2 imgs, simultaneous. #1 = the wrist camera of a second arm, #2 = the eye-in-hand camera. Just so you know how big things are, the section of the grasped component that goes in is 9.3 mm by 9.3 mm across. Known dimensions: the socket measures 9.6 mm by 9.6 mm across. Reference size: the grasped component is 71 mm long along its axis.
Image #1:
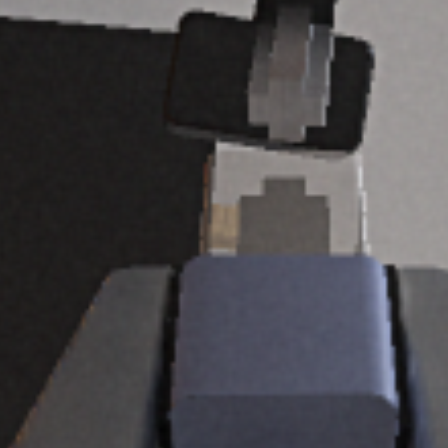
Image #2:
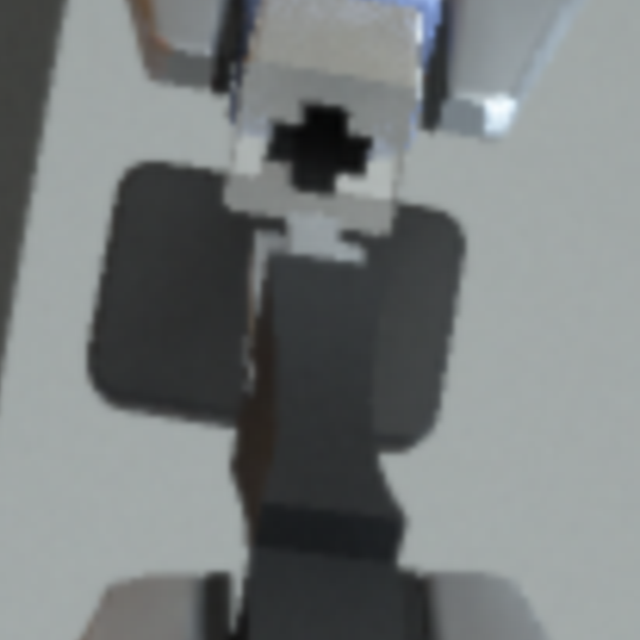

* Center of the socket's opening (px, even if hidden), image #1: [283, 212]
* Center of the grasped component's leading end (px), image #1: [286, 111]
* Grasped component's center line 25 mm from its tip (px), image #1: [299, 9]
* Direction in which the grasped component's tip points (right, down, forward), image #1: [-0.07, 0.65, -0.75]
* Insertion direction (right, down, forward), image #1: [0.00, 0.66, -0.75]
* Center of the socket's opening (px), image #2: [318, 149]
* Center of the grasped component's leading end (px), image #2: [305, 258]
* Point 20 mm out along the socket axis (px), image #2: [303, 255]
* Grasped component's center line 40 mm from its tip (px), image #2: [307, 549]
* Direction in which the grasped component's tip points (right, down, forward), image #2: [-0.02, -0.67, 0.75]
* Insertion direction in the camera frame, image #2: [0.05, -0.66, 0.75]
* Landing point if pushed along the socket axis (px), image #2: [319, 162]
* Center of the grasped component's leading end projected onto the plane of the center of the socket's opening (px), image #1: [286, 202]
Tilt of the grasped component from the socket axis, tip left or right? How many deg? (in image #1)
Left, 4 deg
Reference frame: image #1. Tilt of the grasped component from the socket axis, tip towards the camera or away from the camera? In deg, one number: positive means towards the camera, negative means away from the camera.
0
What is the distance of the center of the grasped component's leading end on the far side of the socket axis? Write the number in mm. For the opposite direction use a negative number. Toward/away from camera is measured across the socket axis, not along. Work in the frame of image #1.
-1.3
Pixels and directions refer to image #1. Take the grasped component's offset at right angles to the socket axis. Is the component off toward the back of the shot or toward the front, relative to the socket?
Toward the front
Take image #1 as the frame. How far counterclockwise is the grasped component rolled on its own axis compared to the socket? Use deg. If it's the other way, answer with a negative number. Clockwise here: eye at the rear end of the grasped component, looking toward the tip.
0
